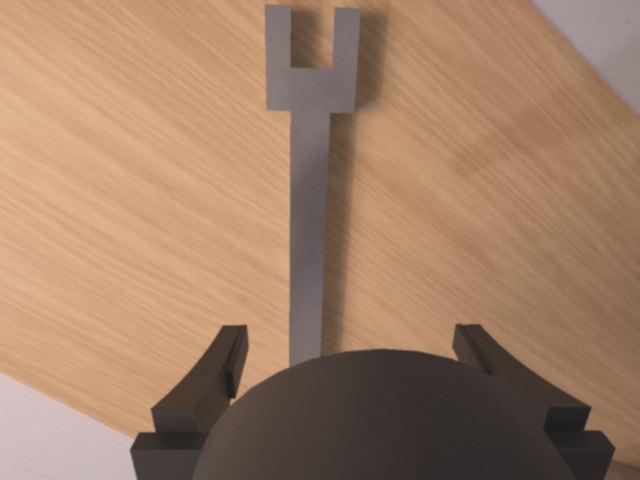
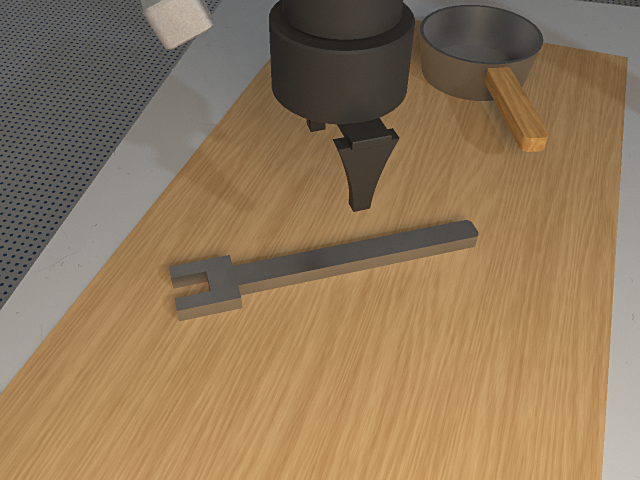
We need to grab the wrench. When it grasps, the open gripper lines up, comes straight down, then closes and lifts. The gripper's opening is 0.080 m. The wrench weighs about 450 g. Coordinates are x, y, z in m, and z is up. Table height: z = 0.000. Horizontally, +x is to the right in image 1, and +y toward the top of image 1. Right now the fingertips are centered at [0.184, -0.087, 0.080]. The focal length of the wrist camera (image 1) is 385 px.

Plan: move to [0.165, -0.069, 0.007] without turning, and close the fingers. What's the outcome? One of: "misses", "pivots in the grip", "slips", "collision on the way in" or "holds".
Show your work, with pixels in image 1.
Open fingertips: [233, 227] and [379, 227]
Their height above the table: 0.007 m
Way in: clear.
The fingers overlap it by 0.004 m from their tips.
Width at the pads: 0.018 m
Once gripped, the pads press on it head-on.
Weight: about 450 g
Center of mass: [307, 226], 0.000 m horizontally from the middle of where it's gripped
The pads can hold that.
Answer: holds

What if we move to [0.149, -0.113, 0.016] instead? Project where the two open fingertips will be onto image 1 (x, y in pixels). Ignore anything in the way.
[209, 306] and [350, 306]
